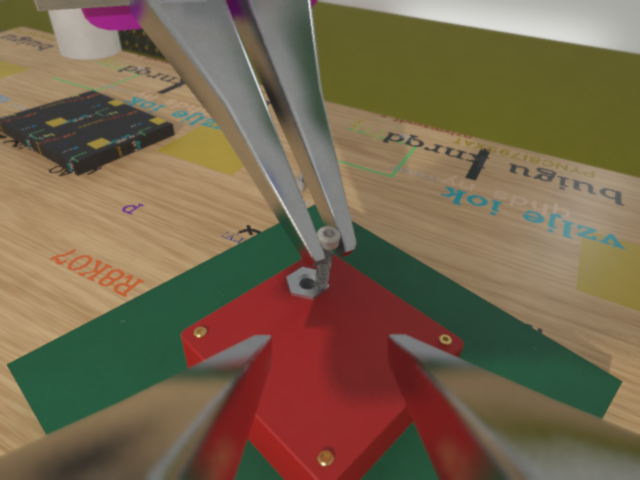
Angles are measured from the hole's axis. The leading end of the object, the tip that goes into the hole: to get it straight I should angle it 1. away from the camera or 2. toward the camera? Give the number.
2
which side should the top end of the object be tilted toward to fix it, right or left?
left
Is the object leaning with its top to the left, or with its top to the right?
Top to the right
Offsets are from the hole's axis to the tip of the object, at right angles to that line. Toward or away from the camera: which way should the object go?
Away from the camera
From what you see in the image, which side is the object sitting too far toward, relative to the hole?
The right
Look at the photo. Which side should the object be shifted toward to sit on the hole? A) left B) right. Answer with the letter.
A
